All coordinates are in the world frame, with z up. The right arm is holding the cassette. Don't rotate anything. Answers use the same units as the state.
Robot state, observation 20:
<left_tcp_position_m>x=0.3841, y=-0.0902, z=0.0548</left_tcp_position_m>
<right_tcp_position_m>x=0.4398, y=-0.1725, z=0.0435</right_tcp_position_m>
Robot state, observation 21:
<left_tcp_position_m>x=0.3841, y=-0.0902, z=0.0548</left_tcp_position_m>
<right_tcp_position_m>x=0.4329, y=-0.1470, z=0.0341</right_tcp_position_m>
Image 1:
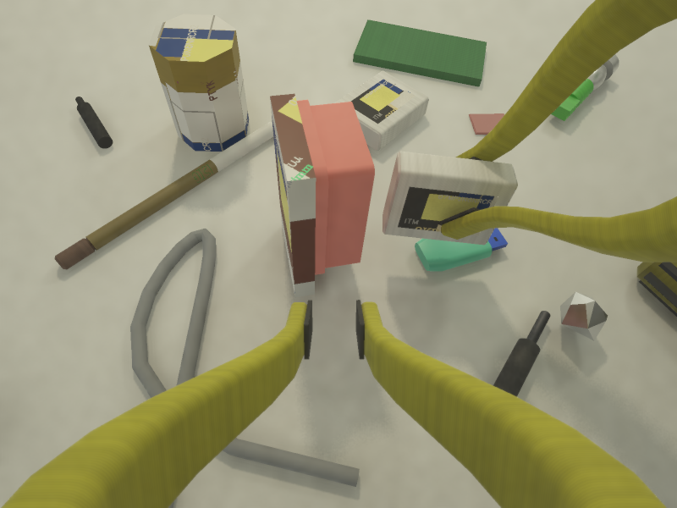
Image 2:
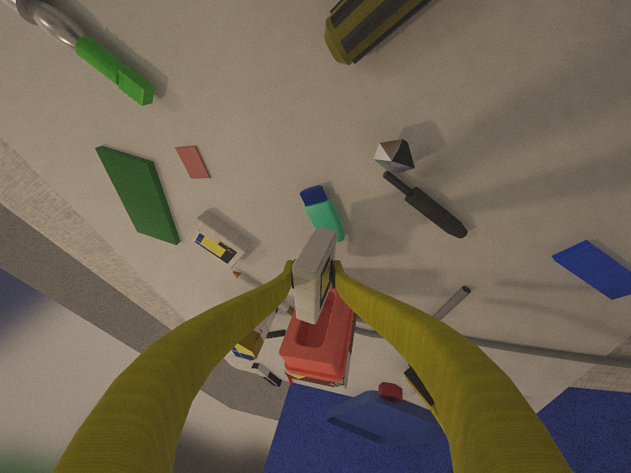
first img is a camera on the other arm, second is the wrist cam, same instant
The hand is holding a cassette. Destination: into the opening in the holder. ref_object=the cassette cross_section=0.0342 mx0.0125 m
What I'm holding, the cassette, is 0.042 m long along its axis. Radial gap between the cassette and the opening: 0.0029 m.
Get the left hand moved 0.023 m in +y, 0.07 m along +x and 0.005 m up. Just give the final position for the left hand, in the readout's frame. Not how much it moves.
x=0.4541, y=-0.0672, z=0.0598
